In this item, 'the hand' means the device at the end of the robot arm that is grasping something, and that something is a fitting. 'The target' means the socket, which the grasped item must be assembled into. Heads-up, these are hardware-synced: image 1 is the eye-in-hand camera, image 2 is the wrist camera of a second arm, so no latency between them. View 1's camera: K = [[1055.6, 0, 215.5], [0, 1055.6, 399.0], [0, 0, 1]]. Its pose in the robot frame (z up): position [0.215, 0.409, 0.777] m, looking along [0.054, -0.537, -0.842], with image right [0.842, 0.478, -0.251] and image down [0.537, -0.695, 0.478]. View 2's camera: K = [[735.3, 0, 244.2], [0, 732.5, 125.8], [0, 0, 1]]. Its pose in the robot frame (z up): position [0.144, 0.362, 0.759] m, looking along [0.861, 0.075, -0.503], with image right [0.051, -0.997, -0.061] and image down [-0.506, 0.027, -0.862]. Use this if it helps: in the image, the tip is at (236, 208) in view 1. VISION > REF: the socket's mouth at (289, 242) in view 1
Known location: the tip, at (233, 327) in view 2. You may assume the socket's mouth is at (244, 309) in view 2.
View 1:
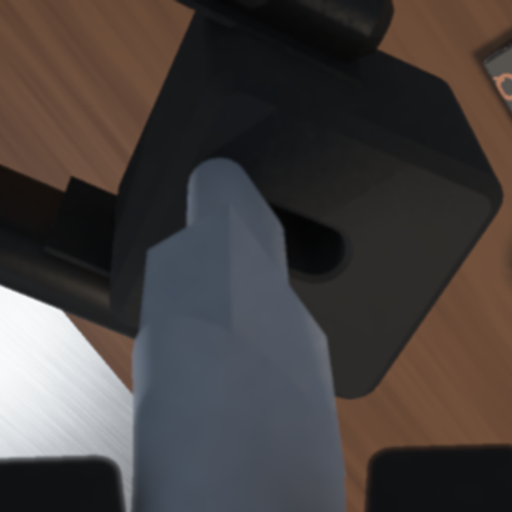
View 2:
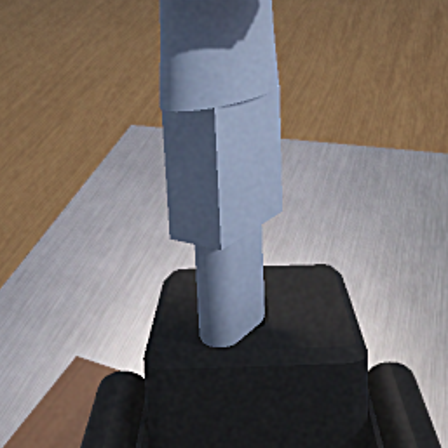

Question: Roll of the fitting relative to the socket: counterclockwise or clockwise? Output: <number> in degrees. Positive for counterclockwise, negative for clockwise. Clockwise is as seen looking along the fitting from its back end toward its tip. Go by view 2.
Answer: -32
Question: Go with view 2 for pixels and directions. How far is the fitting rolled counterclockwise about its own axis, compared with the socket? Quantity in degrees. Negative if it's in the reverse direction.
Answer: -32
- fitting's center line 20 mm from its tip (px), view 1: (240, 336)
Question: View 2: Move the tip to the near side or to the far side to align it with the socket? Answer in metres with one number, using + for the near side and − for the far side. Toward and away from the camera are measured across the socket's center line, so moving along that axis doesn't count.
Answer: -0.0060
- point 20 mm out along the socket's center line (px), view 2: (239, 169)
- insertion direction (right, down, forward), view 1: [-0.03, -0.63, 0.77]
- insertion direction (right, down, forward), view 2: [0.04, 0.98, 0.19]
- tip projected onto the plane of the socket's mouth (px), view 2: (233, 329)
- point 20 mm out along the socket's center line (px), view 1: (312, 376)
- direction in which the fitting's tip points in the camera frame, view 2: [0.04, 0.97, 0.23]
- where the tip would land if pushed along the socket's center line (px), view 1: (236, 206)
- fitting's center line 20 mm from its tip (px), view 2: (226, 181)
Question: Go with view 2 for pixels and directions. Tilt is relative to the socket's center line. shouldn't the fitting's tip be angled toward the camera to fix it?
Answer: yes
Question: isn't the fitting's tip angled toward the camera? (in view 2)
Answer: no
